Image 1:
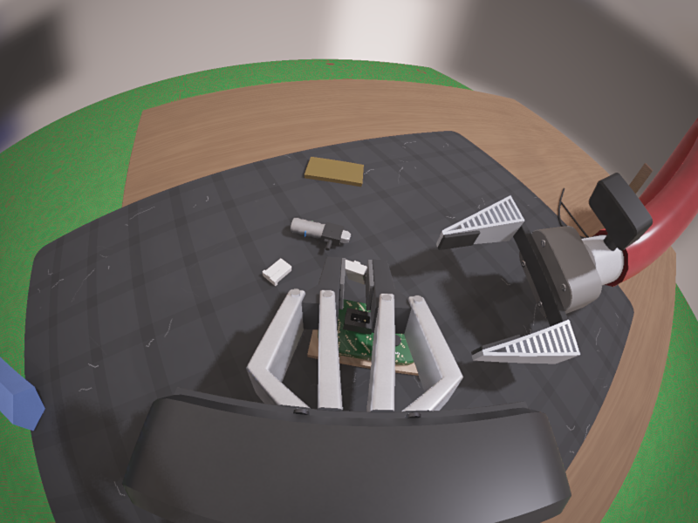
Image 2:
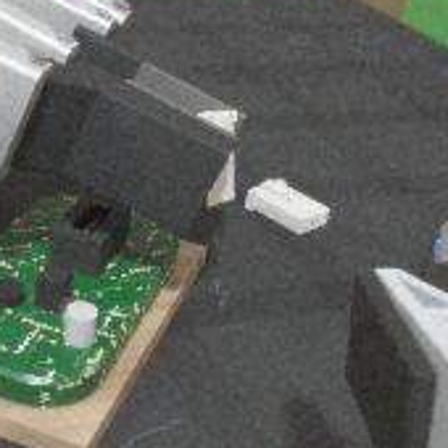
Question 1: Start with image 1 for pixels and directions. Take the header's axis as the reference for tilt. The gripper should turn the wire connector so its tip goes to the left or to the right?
So the tip goes to the left.

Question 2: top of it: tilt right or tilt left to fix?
right

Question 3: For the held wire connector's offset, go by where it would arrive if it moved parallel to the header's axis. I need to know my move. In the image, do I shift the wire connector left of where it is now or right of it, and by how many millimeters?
Right of it, 9.3 mm

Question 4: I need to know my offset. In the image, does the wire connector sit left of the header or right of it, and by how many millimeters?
Left of it, 9.3 mm

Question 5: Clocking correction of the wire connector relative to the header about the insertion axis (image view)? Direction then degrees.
CCW 14.8 deg

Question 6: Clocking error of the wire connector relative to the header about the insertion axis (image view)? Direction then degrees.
CW 14.8 deg

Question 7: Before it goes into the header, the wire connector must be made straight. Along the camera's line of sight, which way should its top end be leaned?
Away from the camera

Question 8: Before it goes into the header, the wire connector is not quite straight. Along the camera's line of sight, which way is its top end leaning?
Toward the camera

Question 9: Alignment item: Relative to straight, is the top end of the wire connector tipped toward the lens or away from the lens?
The top end is tipped 17.0° toward the lens.

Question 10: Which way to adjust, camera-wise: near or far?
Near.

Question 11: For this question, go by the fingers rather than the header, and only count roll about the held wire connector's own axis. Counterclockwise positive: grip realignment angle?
+20.3°

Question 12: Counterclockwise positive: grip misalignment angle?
-20.3°

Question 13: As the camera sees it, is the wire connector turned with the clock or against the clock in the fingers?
with
